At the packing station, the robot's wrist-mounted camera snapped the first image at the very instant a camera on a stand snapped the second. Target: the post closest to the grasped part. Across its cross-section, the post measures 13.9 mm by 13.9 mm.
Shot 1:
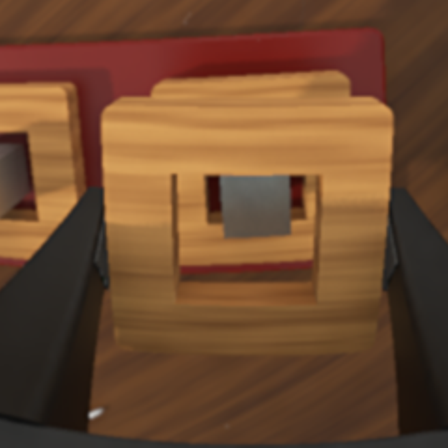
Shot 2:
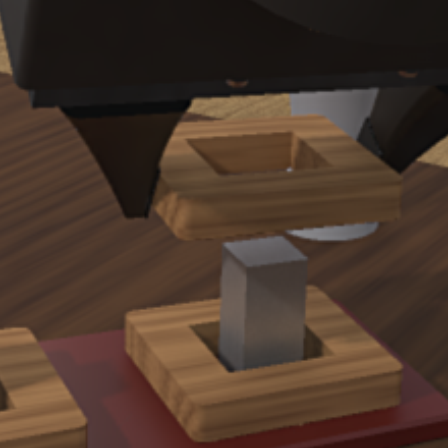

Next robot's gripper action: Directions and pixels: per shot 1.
Twist the grasped part 3° anticlockwise, as seen from its rear end. Then guide it straight on.
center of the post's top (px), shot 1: [256, 206]
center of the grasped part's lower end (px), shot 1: [246, 224]
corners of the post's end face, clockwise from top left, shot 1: [220, 176], [289, 172], [291, 235], [223, 238]
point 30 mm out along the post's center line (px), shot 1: [258, 273]
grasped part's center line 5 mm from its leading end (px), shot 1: [246, 235]
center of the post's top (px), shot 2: [264, 250]
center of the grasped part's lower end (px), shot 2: [256, 191]
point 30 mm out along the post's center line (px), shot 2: [270, 116]
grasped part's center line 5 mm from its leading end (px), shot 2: [257, 169]
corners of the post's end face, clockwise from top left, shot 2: [222, 243], [282, 235], [308, 258], [246, 267]
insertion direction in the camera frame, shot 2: [-0.07, 0.95, 0.30]
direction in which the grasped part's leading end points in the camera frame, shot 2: [-0.07, 0.95, 0.30]
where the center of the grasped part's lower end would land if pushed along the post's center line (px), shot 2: [254, 249]
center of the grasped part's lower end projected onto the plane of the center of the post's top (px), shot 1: [246, 200]
